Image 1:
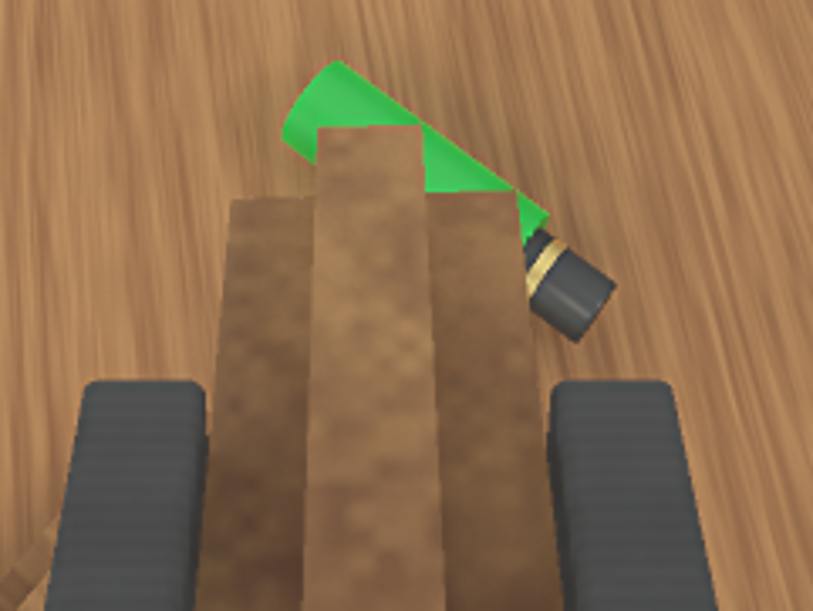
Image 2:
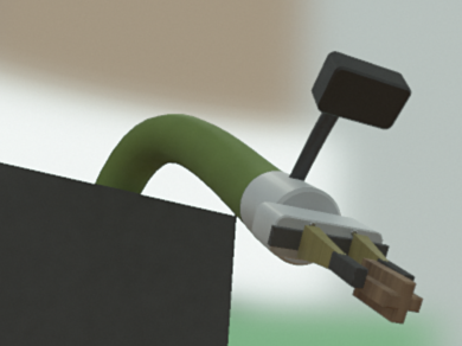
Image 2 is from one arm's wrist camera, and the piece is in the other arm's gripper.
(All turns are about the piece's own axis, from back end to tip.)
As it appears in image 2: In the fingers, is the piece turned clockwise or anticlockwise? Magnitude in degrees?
3° clockwise
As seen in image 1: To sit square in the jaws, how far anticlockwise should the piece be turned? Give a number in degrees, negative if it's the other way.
-3
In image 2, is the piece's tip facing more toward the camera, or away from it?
toward
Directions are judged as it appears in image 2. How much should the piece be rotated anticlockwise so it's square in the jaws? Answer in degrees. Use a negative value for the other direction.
3
